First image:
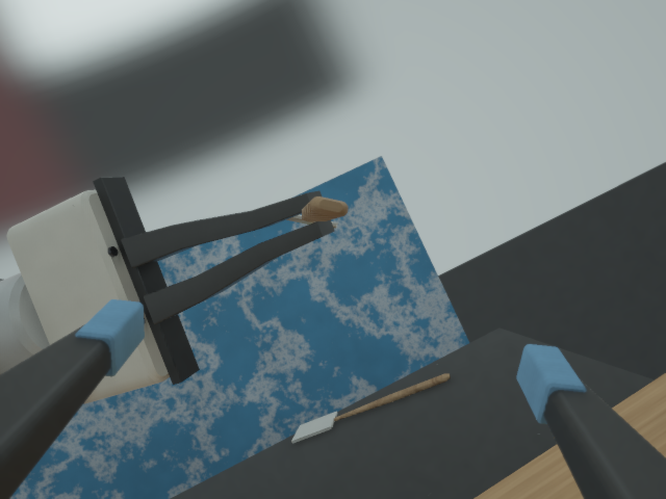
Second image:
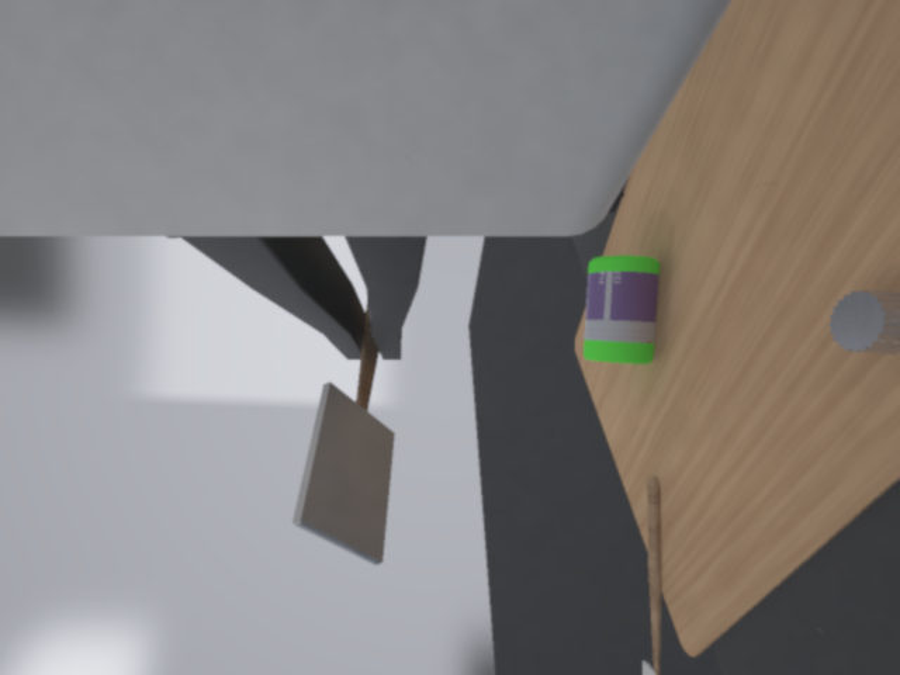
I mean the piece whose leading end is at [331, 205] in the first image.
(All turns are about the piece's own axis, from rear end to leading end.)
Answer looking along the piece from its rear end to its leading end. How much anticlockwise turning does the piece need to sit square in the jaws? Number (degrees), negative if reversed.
-32
